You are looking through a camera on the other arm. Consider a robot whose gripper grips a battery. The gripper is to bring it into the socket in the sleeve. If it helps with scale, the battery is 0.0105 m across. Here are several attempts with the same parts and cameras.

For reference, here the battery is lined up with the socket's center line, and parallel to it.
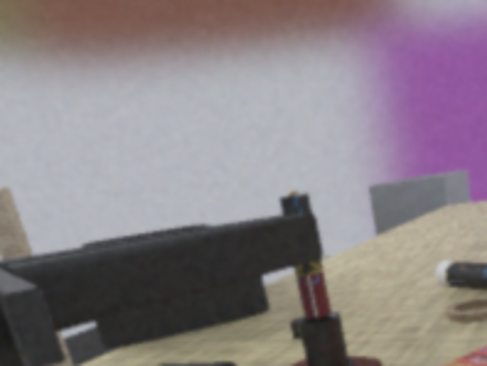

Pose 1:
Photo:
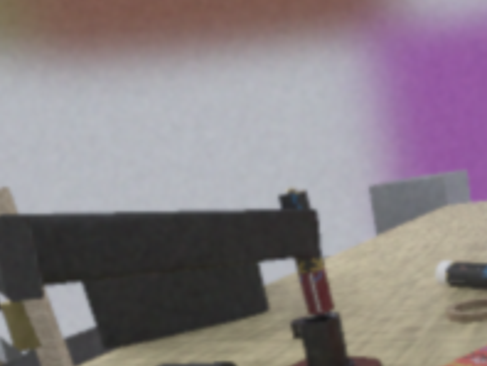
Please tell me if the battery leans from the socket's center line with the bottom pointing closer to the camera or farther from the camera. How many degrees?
0 degrees

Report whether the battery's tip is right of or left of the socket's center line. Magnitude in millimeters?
Right, 1.5 mm

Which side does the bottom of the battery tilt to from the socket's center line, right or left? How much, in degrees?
Right, 2 degrees

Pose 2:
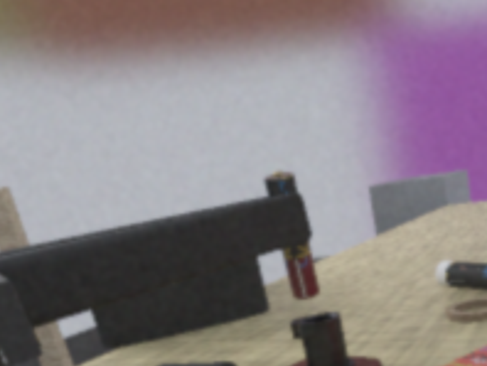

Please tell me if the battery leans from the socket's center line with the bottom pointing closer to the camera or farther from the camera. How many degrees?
Farther, 11 degrees

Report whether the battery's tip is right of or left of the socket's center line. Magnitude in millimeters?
Left, 2.6 mm

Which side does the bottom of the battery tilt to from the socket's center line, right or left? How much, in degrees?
Right, 1 degree

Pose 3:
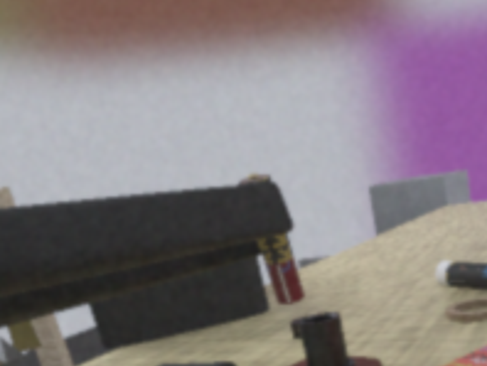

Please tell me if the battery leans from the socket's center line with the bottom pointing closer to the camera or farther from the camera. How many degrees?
Farther, 11 degrees

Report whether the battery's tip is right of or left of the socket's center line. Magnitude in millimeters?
Left, 8.4 mm

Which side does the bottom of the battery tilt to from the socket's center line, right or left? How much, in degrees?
Right, 4 degrees

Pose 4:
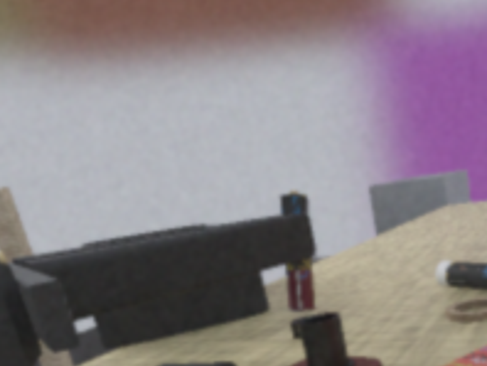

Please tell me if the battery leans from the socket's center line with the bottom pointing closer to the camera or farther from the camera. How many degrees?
Closer, 7 degrees

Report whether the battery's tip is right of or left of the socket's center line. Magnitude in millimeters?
Left, 5.6 mm

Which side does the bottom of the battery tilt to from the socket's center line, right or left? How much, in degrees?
Left, 8 degrees

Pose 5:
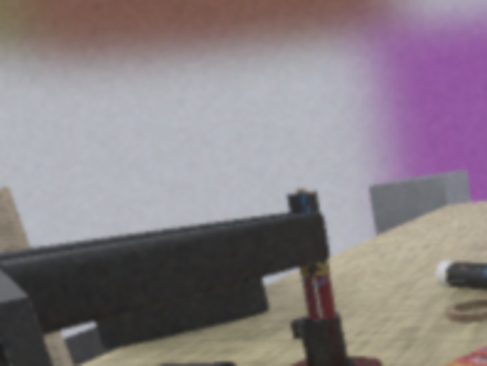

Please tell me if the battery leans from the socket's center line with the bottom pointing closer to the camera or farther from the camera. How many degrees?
Farther, 2 degrees

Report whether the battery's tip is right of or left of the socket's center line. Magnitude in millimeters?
Right, 1.5 mm

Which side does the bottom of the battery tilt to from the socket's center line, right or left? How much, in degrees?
Left, 2 degrees

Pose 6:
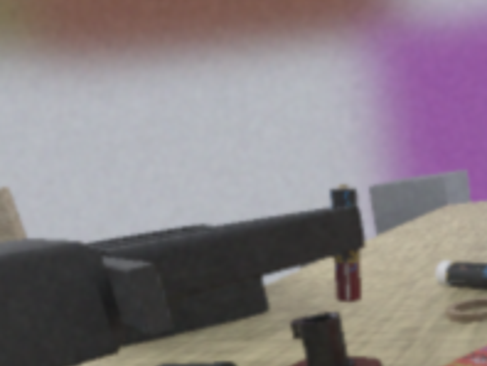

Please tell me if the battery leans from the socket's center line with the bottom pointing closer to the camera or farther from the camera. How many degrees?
Farther, 2 degrees

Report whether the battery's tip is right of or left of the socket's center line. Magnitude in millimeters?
Right, 12.9 mm

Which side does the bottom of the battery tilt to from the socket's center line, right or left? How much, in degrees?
Left, 7 degrees

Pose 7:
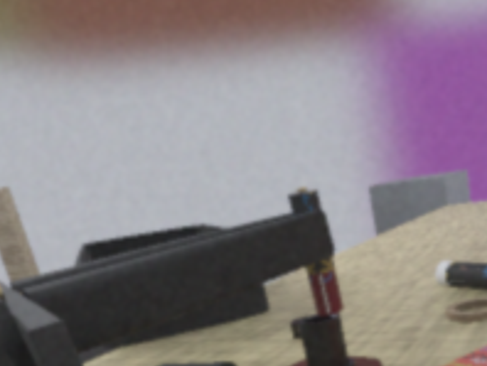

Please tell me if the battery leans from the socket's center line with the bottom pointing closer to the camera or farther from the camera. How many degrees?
Farther, 4 degrees

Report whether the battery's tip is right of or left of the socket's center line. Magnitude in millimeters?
Right, 4.7 mm

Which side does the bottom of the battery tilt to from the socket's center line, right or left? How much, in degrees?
Right, 2 degrees
